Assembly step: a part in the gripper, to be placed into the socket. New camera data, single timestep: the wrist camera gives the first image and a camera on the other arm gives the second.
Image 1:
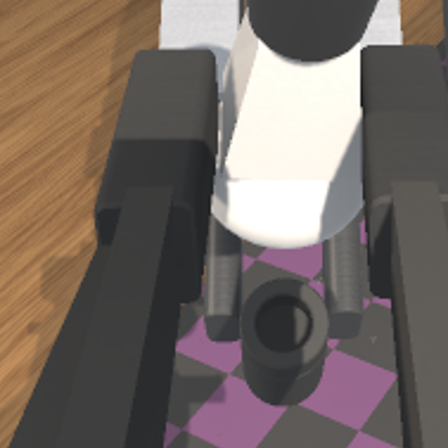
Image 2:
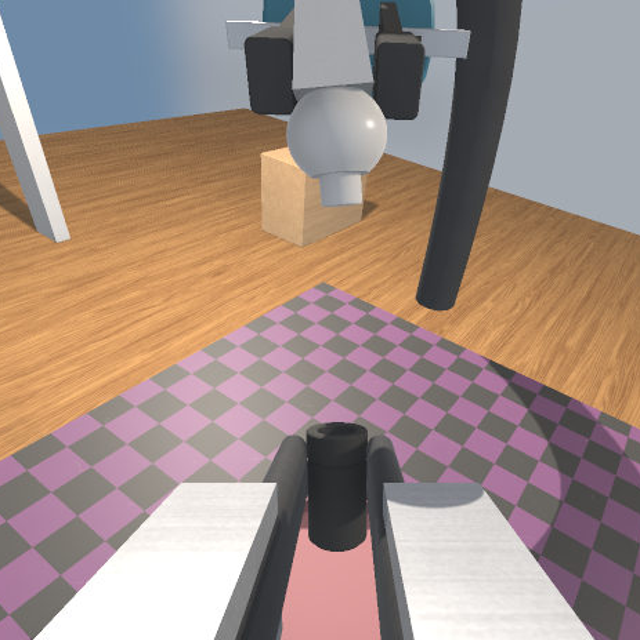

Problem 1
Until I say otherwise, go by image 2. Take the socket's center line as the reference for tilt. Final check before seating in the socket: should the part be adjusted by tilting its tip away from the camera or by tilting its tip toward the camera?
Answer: It should be adjusted by tilting its tip 9° toward the camera.
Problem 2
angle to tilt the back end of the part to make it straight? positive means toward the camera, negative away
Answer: -9°
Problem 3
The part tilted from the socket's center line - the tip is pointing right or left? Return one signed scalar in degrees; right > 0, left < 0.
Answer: 5
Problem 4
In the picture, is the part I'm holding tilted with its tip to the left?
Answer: No
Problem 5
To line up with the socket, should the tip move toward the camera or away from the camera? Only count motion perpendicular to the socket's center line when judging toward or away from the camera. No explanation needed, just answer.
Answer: toward
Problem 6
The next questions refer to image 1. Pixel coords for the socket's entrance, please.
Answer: (284, 322)
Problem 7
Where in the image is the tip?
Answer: (276, 216)
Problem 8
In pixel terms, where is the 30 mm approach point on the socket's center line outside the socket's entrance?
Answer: (285, 275)
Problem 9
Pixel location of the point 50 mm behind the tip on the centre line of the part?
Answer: (309, 6)
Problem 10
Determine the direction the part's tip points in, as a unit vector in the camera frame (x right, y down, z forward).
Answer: [-0.12, 0.65, 0.75]
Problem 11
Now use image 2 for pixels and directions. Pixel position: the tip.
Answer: (342, 205)
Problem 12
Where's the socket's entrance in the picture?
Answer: (336, 429)
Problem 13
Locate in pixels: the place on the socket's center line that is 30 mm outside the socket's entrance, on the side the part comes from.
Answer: (336, 326)
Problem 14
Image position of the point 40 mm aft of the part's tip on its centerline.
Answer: (328, 16)
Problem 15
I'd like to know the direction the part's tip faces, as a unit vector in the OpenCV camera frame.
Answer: [0.08, 0.92, 0.38]
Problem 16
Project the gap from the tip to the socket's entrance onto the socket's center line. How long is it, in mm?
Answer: 61.8 mm
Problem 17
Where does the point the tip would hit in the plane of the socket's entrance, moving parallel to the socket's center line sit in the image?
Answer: (342, 428)
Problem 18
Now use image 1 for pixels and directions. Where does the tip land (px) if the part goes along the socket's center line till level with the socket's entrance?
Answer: (276, 327)
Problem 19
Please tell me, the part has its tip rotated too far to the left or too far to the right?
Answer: Too far to the left.
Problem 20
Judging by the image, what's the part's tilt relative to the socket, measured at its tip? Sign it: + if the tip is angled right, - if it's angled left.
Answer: -4°
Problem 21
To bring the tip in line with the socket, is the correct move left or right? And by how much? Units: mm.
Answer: right, 1.7 mm
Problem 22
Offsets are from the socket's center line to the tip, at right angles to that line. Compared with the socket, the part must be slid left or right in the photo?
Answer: Right
